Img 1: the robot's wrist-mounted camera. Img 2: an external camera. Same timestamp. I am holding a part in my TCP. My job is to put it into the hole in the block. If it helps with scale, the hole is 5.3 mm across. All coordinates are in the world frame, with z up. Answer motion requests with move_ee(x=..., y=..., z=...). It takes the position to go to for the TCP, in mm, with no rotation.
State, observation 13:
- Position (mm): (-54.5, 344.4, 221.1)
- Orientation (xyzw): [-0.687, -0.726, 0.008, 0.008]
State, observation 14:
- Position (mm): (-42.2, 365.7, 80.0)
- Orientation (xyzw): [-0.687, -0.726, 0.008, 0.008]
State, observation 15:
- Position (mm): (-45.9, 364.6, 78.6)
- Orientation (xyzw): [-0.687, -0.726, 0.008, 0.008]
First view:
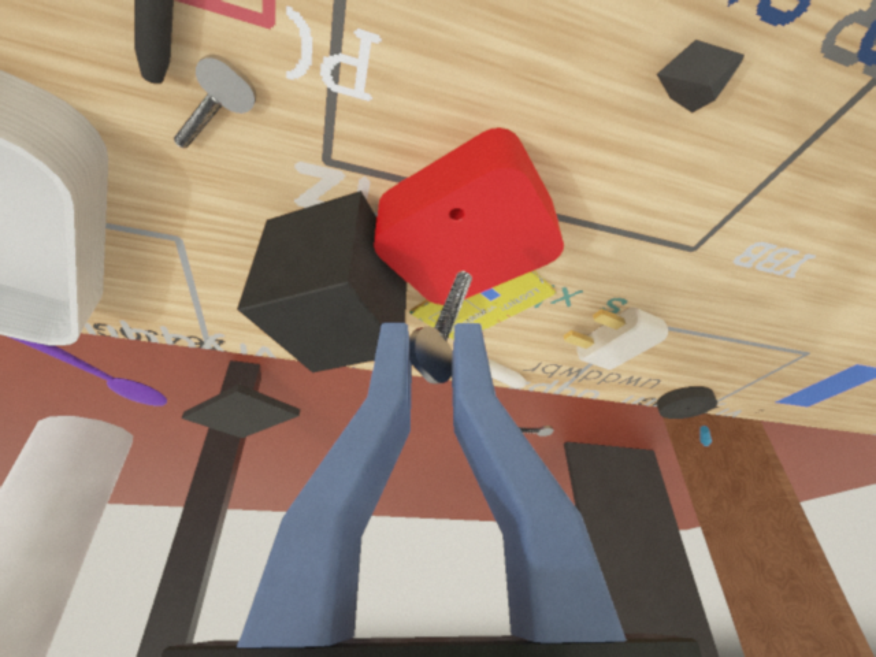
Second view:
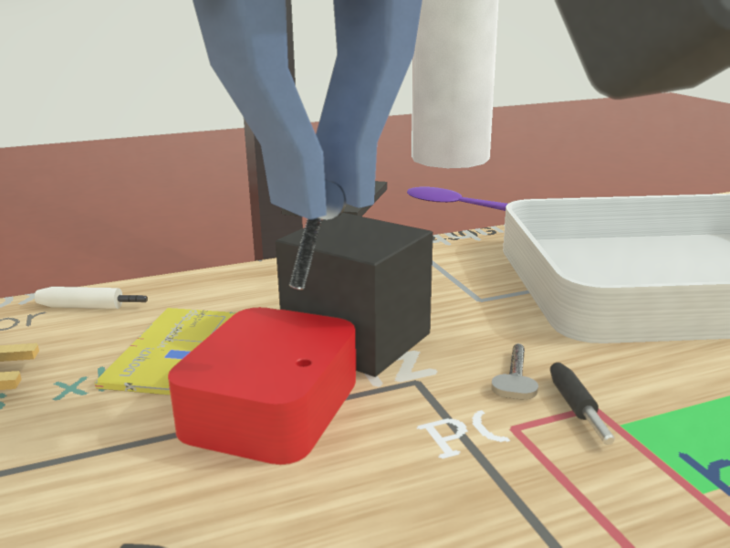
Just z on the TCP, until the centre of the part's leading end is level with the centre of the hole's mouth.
move_ee(x=-45.9, y=364.6, z=49.9)

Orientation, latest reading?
[-0.687, -0.726, 0.008, 0.008]

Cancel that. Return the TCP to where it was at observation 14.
move_ee(x=-42.2, y=365.7, z=80.0)

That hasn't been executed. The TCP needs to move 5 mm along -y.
move_ee(x=-45.9, y=359.6, z=78.6)
